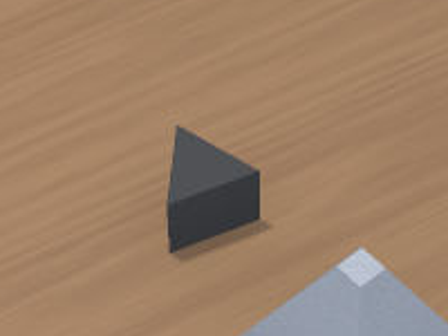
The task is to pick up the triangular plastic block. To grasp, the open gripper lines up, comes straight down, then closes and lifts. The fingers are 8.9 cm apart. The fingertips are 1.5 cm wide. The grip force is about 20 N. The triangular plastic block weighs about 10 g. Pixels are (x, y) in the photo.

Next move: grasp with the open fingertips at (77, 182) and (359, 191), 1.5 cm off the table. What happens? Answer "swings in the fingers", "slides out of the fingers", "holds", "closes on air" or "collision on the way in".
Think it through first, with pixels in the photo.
Way in: clear.
The fingers overlap it by 1.1 cm from their tips.
Width at the pads: 2.7 cm
Once gripped, the pads press on it head-on.
Weight: about 10 g
Center of mass: (201, 191), 0.3 cm horizontally from the middle of where it's gripped
The pads can hold that.
Answer: holds
